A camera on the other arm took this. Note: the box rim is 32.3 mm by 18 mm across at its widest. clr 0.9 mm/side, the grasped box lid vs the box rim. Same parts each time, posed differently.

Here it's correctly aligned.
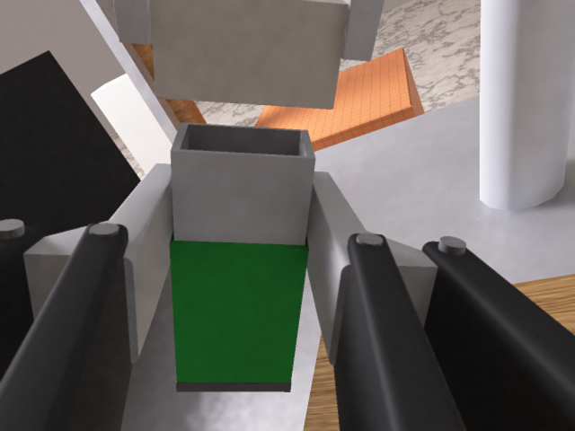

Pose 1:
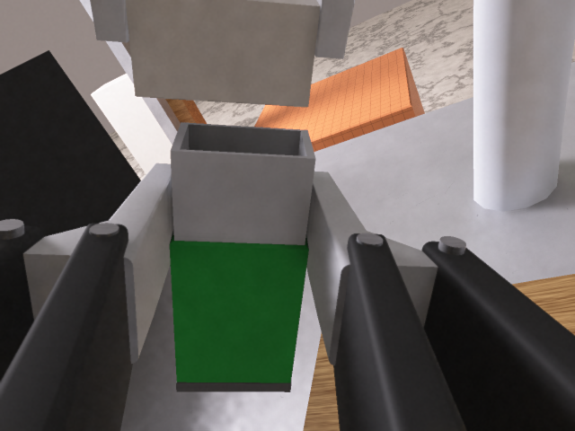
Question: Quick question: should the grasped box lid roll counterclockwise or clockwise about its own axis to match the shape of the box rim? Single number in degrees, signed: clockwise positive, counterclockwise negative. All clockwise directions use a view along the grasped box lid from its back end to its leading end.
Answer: 0
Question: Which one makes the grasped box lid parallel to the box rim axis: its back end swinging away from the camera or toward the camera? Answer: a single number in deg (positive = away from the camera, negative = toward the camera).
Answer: 3
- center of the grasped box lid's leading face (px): (225,85)

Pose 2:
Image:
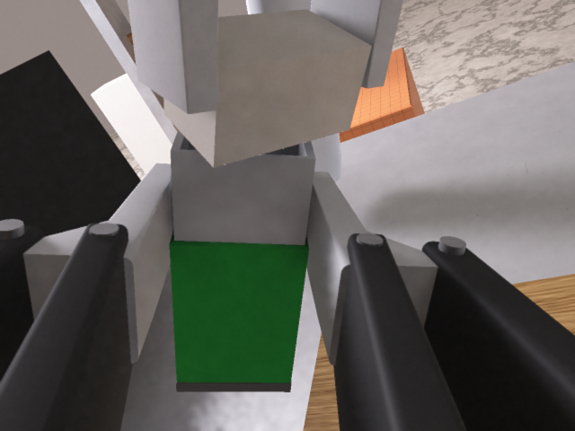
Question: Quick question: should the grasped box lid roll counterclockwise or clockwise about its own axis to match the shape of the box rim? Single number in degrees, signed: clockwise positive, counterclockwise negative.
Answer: 34
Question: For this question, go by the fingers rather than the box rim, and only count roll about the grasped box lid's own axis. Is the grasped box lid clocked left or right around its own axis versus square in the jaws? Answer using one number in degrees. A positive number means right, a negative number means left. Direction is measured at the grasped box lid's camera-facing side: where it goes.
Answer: 0
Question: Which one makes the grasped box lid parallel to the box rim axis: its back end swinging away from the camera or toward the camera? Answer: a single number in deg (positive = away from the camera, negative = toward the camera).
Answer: 10
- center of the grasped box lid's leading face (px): (259,123)

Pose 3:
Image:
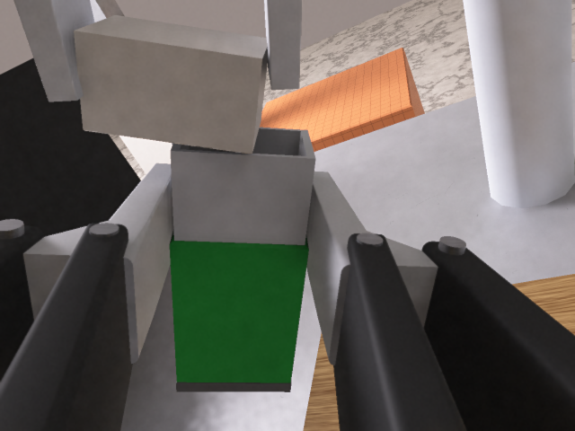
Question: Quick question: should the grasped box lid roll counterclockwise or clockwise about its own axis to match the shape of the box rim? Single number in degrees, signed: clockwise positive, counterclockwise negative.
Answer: -6
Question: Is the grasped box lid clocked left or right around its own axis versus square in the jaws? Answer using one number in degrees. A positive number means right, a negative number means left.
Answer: -6
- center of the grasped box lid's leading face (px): (180,125)

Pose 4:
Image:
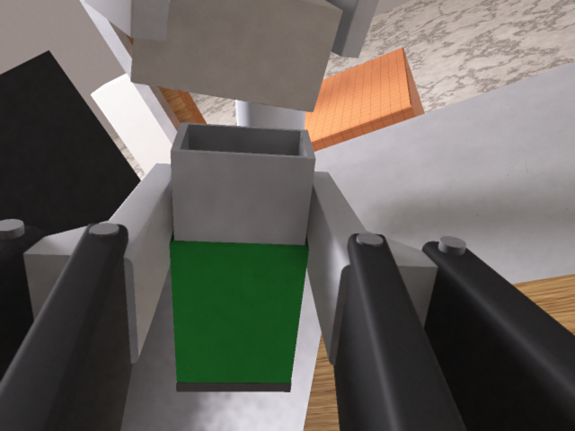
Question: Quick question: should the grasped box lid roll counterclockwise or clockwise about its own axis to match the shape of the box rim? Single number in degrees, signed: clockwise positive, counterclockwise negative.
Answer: 10
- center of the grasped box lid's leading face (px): (221,81)
